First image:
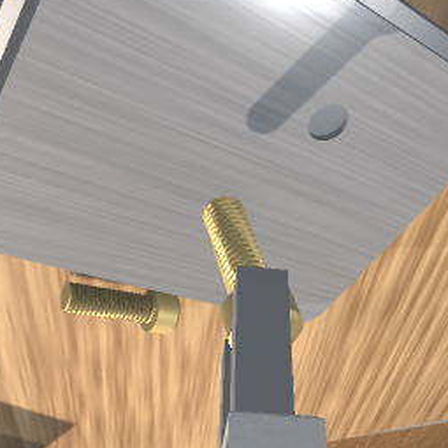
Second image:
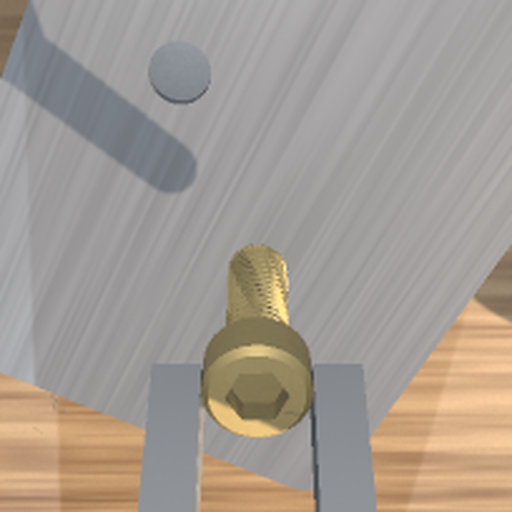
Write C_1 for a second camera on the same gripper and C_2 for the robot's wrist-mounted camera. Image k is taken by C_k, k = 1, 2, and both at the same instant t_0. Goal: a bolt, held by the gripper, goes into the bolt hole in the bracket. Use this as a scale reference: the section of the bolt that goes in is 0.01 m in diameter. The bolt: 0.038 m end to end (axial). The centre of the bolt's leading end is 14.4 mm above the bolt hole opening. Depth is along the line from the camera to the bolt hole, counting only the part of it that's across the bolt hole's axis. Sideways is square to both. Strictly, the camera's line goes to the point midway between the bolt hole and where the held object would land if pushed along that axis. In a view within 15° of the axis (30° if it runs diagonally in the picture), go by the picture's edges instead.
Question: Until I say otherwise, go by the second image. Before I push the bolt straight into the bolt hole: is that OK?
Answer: No. Shift the bolt 15.9 mm left and 27.4 mm closer to the camera. Then slide it straight in.
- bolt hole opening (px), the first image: (328, 122)
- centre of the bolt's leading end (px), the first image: (222, 211)
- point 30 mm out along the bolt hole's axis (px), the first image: (374, 203)
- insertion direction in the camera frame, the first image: [-0.27, -0.75, 0.60]
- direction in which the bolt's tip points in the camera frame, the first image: [-0.27, -0.75, 0.60]
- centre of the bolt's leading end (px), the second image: (257, 269)
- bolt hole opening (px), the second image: (179, 73)
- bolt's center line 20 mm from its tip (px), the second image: (257, 329)
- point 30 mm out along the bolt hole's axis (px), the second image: (165, 135)
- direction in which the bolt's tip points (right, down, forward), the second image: [0.00, -0.56, 0.83]
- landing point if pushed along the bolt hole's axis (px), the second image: (257, 233)
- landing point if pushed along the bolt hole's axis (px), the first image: (208, 172)
